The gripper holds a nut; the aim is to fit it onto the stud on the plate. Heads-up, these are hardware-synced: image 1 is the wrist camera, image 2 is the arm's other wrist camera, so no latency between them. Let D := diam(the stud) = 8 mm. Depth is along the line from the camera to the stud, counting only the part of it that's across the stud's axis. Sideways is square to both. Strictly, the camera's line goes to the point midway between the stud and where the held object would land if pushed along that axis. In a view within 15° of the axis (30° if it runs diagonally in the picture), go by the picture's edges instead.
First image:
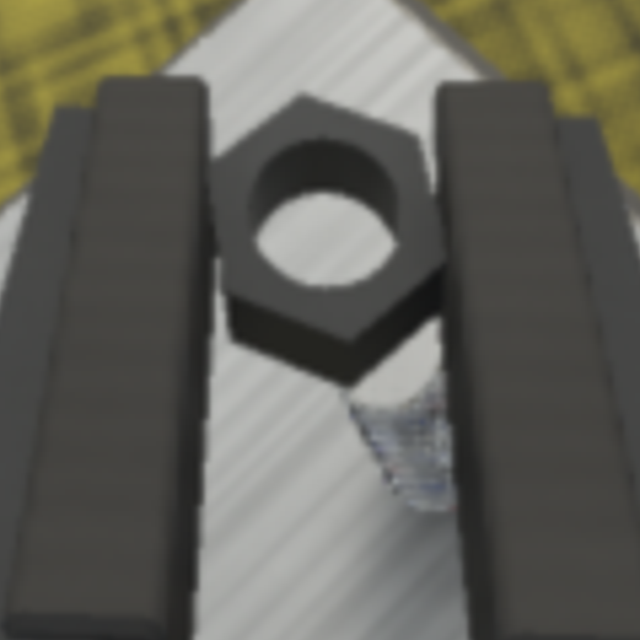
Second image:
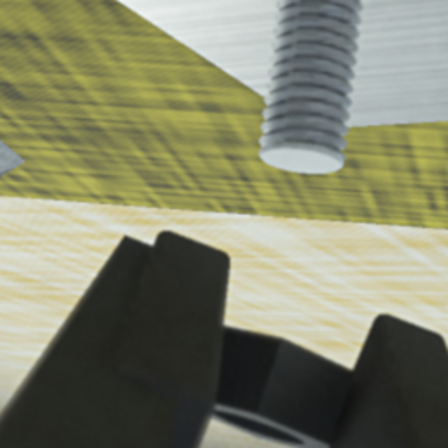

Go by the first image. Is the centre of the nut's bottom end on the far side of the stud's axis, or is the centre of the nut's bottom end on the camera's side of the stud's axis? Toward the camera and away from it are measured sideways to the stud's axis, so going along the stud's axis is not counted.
Camera's side
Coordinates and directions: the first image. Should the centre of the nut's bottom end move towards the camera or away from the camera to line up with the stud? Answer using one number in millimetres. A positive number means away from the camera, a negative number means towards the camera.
2.5
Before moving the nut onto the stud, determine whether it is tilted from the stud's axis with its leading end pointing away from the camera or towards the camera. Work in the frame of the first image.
Away
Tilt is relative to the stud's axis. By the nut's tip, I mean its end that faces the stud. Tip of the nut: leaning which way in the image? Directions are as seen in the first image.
Left
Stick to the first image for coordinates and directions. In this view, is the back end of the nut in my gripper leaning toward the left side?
No
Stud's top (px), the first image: (383,349)
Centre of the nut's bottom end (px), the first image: (325,265)
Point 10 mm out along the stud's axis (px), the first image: (351,280)
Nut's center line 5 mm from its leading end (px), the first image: (324,225)
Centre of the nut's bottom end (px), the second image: (282,353)
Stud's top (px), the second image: (301,161)
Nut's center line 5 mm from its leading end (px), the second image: (263,407)
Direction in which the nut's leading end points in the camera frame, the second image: [0.32, -0.94, 0.15]
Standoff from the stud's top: 17.8 mm
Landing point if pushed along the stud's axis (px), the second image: (306,153)
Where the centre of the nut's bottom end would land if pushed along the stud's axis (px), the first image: (386,392)
